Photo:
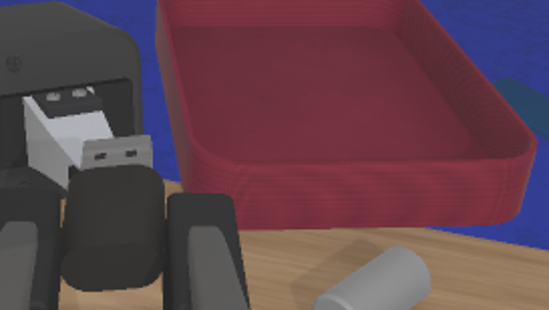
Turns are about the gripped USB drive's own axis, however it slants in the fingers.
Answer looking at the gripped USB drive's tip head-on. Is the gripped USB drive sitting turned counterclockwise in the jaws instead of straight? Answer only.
No

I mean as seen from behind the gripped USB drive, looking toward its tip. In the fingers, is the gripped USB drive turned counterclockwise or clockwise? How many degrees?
Counterclockwise, 9°

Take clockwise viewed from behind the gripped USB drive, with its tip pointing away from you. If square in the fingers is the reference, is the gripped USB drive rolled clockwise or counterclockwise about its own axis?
Counterclockwise
